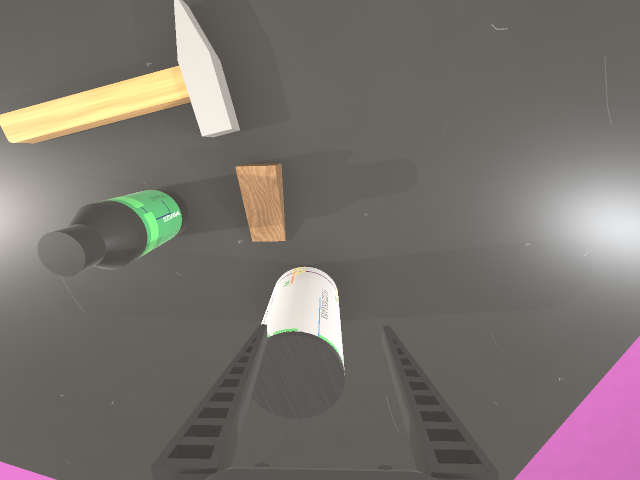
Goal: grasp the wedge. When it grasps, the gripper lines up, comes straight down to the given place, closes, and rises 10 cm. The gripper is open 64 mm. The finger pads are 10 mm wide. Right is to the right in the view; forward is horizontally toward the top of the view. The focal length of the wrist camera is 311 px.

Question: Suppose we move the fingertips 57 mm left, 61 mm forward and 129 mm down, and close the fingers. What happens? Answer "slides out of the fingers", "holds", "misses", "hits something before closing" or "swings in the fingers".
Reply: holds

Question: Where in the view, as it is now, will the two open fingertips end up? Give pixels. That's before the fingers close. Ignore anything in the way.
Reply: (226, 191) and (297, 191)
